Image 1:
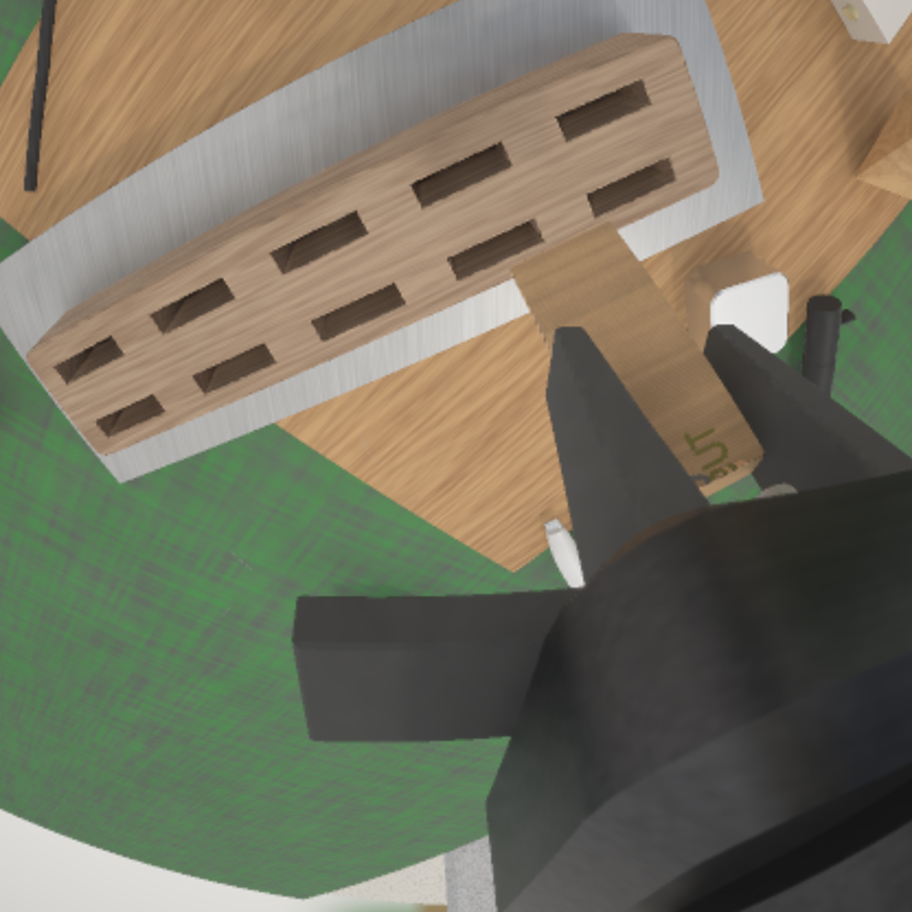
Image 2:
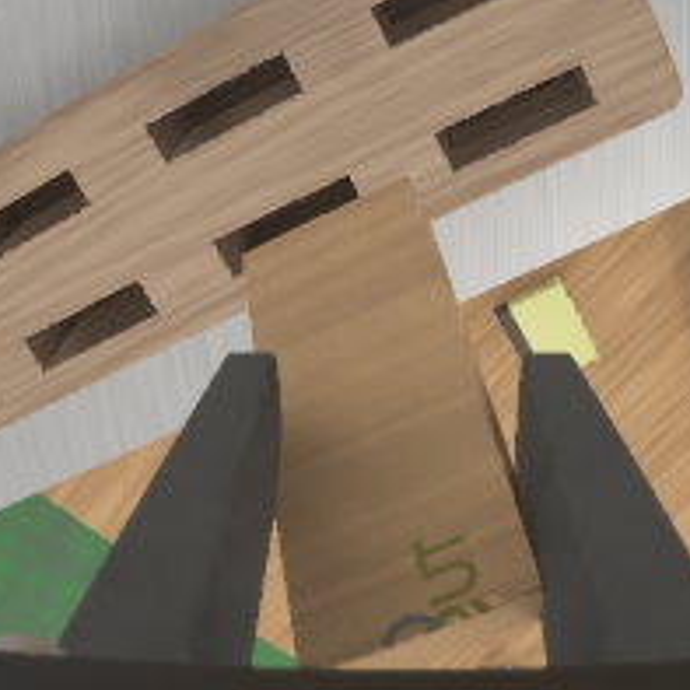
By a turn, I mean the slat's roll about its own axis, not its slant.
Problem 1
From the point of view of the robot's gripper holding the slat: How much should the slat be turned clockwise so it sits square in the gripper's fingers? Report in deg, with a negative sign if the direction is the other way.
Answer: 25
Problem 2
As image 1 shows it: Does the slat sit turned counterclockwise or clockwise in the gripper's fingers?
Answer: Counterclockwise
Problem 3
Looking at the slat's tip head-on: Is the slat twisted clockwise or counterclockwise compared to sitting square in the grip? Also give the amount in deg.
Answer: Clockwise, 25°
